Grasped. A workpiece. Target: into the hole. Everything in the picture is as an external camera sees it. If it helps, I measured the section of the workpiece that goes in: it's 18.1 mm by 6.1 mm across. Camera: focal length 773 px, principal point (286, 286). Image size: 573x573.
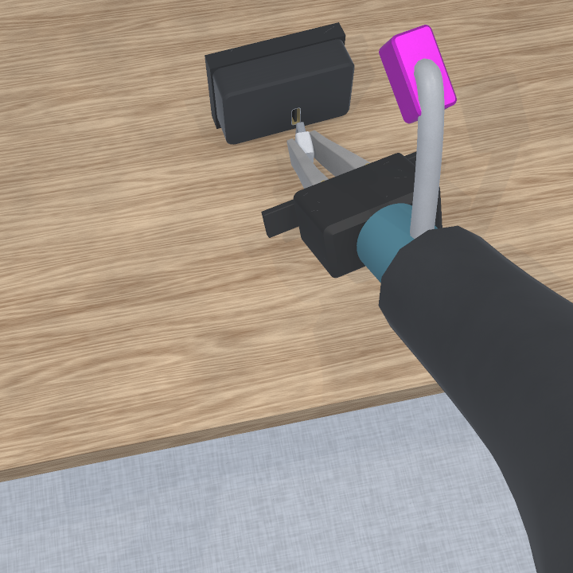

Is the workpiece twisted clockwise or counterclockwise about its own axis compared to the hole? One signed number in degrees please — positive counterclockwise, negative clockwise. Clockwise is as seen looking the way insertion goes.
1
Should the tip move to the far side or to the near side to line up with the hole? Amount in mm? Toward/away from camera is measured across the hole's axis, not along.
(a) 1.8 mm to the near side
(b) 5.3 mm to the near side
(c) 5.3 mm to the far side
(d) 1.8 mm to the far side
b
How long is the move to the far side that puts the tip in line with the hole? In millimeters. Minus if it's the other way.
-5.3
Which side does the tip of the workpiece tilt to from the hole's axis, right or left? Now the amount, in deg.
9 degrees right
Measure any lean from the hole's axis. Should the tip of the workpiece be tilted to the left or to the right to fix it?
The tip should be tilted to the left.
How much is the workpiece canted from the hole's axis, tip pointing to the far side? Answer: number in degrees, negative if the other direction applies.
-2
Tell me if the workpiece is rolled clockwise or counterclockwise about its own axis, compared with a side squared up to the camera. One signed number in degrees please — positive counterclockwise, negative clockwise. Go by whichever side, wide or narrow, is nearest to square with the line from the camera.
-9
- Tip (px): (299, 128)
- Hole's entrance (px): (296, 116)
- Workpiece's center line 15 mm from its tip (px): (303, 144)
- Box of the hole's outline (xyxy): [291, 107, 300, 125]
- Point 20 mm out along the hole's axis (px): (304, 135)
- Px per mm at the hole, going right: 1.3
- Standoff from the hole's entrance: 8.4 mm
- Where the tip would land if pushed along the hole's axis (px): (296, 121)
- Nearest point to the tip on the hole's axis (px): (299, 124)
